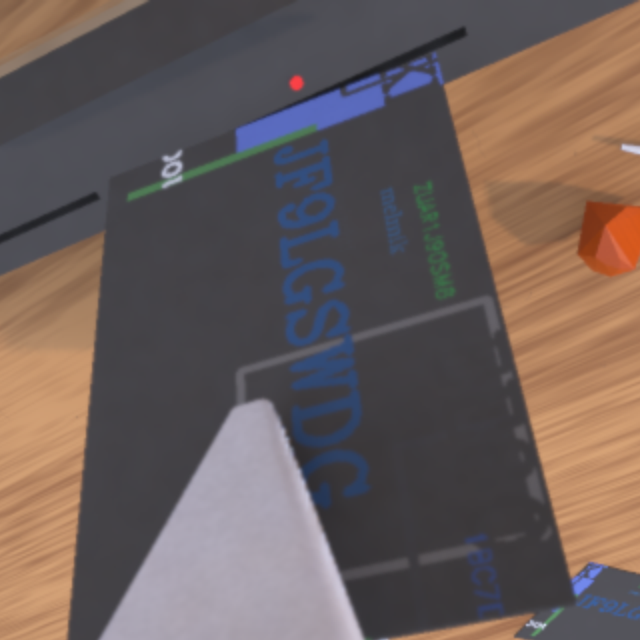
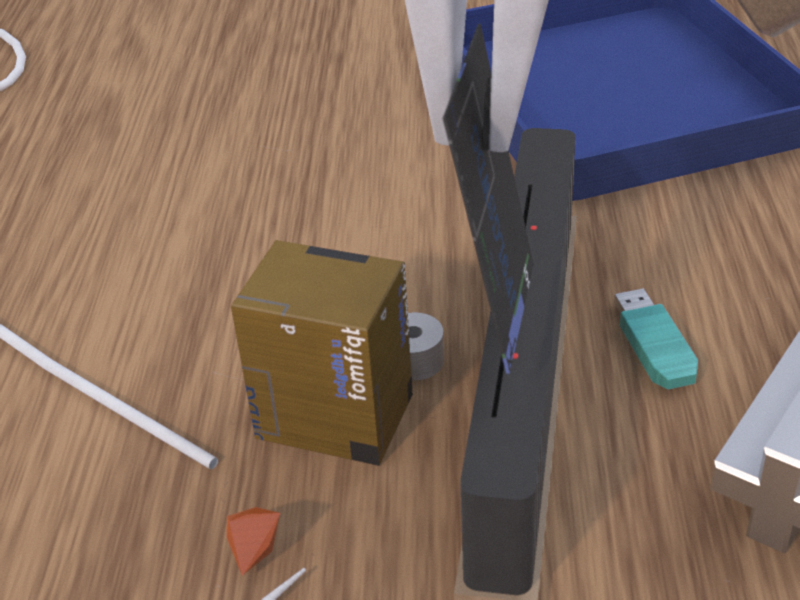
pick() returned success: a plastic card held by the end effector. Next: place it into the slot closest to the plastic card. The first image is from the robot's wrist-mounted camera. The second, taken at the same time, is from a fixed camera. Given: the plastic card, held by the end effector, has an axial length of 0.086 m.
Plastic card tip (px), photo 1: [263, 120]
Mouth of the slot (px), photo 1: [305, 102]
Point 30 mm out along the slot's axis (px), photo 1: [308, 191]
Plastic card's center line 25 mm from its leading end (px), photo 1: [270, 232]
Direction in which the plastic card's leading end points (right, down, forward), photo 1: [-0.05, -0.85, 0.53]
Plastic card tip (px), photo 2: [520, 316]
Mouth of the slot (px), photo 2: [503, 355]
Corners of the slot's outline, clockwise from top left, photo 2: [509, 301], [514, 301], [496, 415], [491, 415]
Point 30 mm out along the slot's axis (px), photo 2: [503, 281]
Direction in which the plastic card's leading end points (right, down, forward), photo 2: [0.24, 0.79, 0.57]
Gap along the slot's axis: 12 mm
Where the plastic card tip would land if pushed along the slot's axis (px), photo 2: [520, 345]
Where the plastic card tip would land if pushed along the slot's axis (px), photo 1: [264, 88]
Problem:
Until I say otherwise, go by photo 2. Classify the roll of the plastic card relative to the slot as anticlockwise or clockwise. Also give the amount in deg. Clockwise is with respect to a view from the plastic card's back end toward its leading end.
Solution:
2° clockwise
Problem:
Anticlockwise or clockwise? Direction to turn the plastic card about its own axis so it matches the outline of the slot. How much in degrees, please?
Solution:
2° anticlockwise
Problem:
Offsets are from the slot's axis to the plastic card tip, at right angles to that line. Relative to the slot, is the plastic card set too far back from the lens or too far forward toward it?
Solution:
Too far back from the lens, 5 mm.
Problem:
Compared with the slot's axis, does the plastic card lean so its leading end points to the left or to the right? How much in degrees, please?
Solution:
11° right
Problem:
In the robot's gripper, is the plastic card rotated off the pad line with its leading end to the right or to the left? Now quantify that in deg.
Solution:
15° right
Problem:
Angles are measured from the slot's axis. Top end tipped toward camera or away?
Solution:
away
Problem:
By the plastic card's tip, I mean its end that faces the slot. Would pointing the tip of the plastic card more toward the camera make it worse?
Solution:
Yes
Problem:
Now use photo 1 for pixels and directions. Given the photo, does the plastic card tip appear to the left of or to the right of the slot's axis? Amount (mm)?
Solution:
7 mm left
